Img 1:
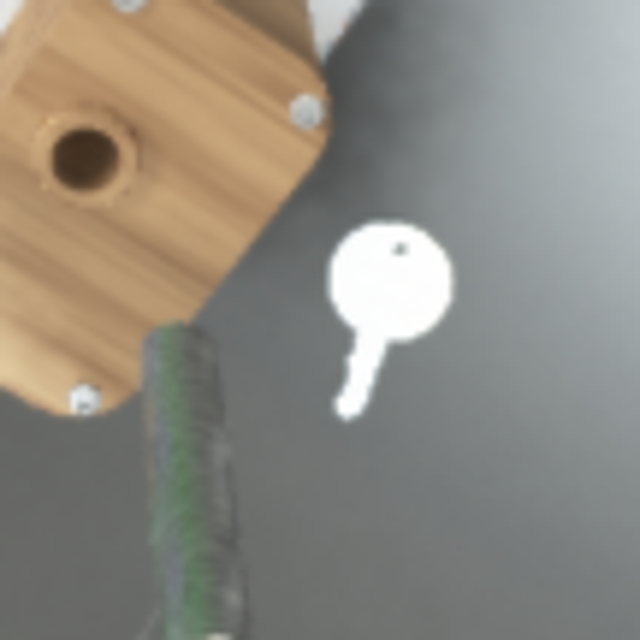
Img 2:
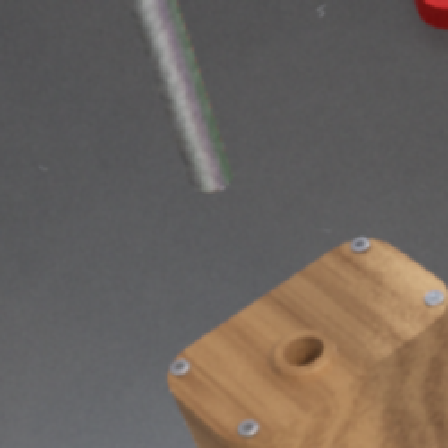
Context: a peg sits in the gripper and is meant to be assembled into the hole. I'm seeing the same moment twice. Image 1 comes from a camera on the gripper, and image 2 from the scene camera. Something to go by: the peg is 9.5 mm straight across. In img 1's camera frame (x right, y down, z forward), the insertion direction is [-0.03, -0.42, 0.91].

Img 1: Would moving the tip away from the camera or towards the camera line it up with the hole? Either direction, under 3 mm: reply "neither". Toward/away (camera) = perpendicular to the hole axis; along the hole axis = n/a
Towards
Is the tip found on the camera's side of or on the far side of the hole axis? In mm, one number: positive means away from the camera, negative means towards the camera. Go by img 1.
7.2
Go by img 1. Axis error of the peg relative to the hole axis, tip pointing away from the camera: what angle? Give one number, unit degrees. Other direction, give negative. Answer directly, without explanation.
-8.4
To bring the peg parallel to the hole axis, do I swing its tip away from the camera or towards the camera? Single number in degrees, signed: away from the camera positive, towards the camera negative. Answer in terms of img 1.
8.4
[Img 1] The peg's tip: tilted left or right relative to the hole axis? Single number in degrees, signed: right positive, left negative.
-3.4
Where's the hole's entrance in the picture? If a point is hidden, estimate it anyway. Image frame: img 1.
(85, 160)
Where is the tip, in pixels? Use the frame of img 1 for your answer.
(177, 348)
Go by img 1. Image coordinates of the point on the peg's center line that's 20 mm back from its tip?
(187, 453)
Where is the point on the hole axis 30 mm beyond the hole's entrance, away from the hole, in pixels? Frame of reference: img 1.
(77, 253)
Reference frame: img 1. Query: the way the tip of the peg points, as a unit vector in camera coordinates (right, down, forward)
[-0.08, -0.55, 0.83]
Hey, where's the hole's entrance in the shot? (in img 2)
(303, 350)
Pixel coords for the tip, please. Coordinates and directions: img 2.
(213, 184)
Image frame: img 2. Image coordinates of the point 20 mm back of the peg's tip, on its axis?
(184, 97)
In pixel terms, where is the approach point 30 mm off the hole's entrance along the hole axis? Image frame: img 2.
(267, 250)
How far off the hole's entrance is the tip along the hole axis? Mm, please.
40.9 mm
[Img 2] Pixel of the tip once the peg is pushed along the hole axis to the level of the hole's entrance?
(266, 324)
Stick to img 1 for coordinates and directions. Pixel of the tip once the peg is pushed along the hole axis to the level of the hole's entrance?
(174, 211)
